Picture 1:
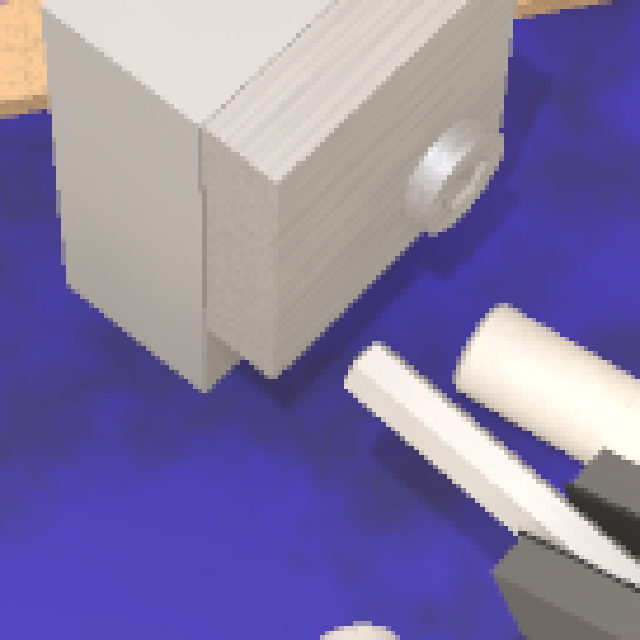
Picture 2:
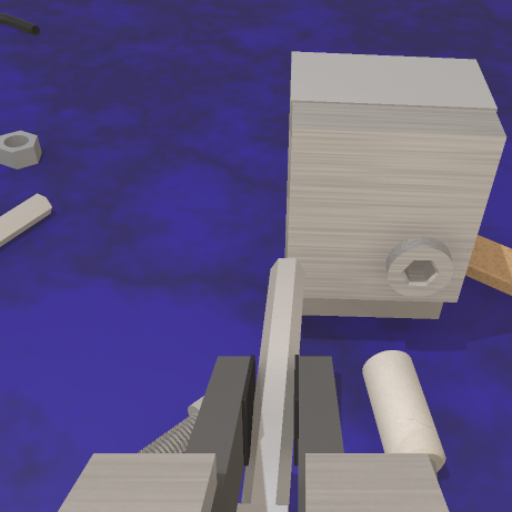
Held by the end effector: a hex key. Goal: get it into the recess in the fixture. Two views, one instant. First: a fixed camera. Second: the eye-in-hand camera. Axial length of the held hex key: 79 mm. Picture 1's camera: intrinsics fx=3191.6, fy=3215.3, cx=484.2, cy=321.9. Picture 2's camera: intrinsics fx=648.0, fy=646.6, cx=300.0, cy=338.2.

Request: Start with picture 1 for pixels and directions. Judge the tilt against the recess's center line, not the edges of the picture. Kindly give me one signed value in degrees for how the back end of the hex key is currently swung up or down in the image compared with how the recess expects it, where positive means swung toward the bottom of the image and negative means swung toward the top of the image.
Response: +2°

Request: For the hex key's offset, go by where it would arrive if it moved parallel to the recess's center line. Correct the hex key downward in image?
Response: No

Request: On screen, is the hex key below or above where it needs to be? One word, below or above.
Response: below

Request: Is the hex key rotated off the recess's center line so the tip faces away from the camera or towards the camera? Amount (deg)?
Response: 2° away

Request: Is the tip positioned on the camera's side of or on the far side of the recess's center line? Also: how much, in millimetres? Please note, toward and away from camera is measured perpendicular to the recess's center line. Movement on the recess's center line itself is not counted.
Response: 26 mm to the camera's side

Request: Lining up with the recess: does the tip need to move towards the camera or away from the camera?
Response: away
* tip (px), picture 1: (362, 363)
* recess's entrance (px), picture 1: (465, 184)
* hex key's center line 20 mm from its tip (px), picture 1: (463, 450)
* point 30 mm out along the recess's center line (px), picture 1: (617, 298)
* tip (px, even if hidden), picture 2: (287, 268)
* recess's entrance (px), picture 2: (420, 273)
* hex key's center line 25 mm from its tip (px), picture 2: (281, 336)
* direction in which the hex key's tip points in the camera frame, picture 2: [0.05, -0.72, 0.69]
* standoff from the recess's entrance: 12 mm
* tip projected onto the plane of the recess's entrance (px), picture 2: (288, 240)
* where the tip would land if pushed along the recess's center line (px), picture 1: (300, 315)
